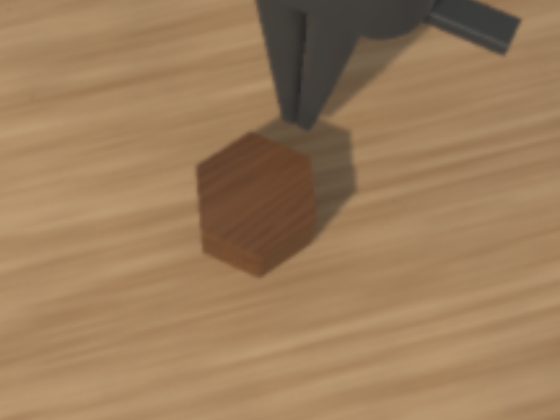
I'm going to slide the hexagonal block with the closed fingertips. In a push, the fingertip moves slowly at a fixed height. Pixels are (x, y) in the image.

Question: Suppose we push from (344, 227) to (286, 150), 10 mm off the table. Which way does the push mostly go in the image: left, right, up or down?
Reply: up

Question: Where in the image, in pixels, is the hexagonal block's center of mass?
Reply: (255, 206)

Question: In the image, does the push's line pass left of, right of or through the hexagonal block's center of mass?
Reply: Right of it

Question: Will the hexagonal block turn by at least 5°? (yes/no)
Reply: yes
